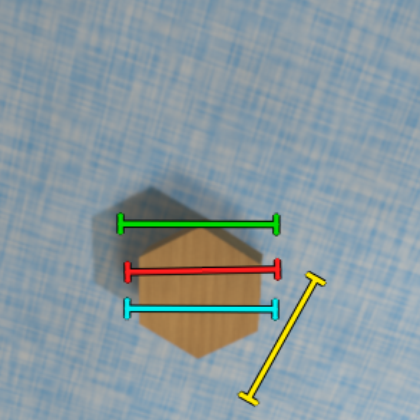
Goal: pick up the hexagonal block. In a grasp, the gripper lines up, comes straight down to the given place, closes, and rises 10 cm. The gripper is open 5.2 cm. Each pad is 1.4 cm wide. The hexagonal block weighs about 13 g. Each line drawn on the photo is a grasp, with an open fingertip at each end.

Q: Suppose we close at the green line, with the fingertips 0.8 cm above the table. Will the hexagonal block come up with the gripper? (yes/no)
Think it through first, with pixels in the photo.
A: Open fingertips: (120, 223) and (276, 224)
Way in: clear.
The fingers overlap it by 0.7 cm from their tips.
They meet a corner or a slope.
That's too steep for friction to hold.
Answer: no
